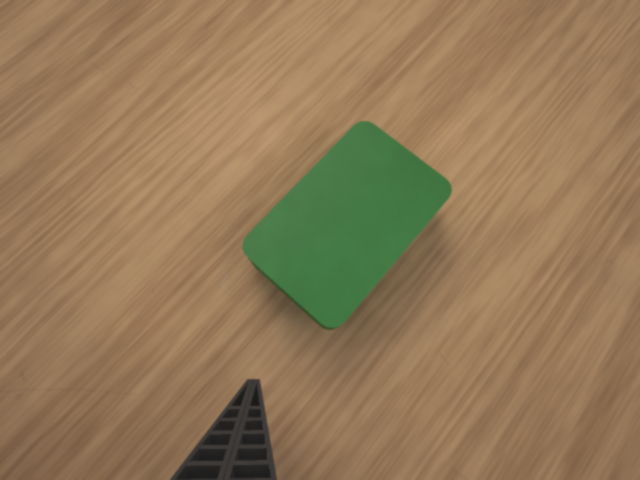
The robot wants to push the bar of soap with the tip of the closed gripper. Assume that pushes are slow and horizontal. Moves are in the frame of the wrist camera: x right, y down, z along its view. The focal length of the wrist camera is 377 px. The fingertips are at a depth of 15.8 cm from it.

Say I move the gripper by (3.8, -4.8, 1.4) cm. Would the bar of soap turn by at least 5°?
Yes

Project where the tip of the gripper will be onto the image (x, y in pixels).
(344, 274)

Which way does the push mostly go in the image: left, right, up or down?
up

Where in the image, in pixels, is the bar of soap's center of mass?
(347, 225)

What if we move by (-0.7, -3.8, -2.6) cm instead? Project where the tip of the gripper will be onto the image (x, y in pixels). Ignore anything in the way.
(219, 313)

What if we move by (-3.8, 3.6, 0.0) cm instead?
(163, 477)

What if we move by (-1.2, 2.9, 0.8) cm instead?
(231, 450)
